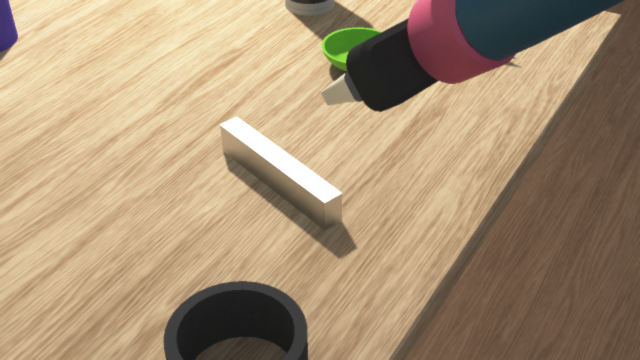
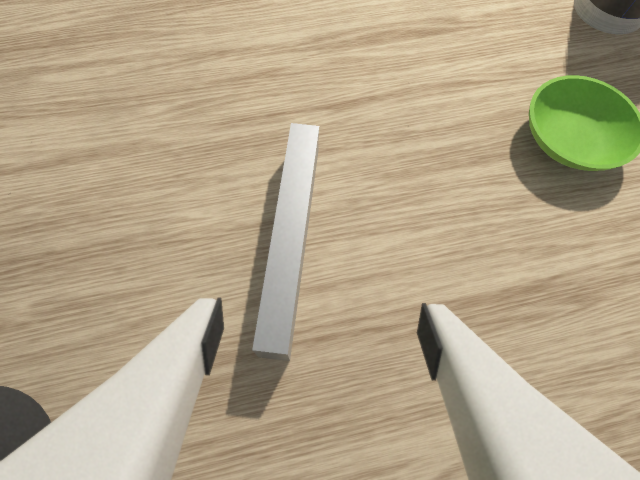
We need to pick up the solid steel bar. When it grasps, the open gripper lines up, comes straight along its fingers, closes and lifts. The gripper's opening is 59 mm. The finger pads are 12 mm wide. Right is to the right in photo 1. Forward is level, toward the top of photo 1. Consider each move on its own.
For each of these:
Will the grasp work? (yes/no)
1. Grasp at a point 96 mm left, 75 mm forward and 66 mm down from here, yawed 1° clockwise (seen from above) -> no
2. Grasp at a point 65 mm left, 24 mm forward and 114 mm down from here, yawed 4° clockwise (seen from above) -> yes
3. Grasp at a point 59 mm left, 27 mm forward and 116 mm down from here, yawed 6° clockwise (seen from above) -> yes
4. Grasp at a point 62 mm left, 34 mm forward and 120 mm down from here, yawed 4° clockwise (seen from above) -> yes
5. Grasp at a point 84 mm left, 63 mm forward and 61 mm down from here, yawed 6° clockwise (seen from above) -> no
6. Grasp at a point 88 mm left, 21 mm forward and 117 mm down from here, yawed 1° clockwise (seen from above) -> no
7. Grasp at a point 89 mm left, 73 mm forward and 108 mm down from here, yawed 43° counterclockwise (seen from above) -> no
